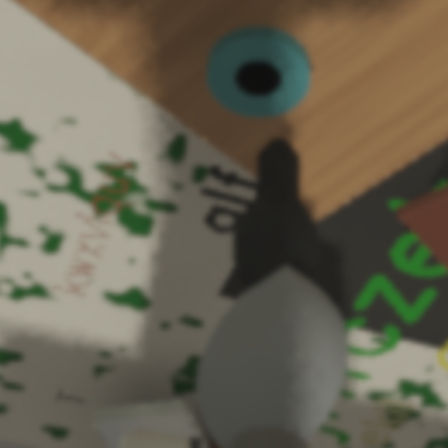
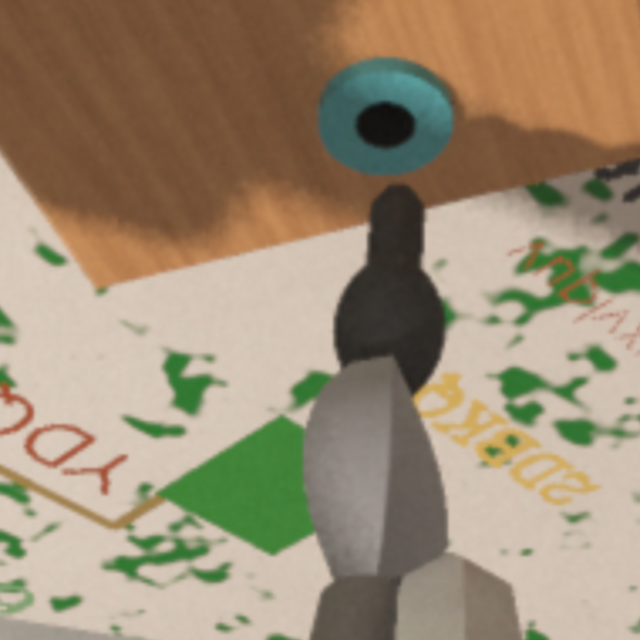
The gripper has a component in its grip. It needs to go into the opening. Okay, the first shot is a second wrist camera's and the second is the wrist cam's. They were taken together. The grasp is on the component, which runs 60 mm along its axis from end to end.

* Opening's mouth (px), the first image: [258, 78]
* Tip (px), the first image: [278, 147]
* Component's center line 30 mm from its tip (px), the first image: [271, 374]
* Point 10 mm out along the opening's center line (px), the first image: [255, 144]
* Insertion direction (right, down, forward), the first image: [0.02, -0.82, 0.57]
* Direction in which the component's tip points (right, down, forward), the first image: [0.02, -0.79, 0.62]
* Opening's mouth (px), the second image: [385, 125]
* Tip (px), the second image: [398, 195]
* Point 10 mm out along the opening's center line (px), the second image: [385, 210]
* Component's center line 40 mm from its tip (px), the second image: [369, 628]
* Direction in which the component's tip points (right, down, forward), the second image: [0.06, -0.82, 0.57]
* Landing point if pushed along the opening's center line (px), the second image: [397, 105]
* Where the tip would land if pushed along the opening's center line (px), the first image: [280, 78]

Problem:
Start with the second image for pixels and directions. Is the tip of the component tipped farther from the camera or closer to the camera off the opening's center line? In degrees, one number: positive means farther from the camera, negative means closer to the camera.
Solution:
+1.2

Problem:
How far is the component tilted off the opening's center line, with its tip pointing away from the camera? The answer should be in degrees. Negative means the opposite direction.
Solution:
+1.2

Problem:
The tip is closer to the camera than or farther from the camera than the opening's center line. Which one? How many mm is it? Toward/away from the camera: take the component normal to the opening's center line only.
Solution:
Closer, 2.2 mm

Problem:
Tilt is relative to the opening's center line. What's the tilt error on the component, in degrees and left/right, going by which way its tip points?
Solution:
3.2° right

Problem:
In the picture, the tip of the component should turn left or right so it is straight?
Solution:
left

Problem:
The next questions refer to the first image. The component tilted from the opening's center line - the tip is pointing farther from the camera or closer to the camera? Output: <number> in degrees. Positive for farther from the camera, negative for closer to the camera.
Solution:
+3.4

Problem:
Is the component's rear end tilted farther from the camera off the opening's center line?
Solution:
No
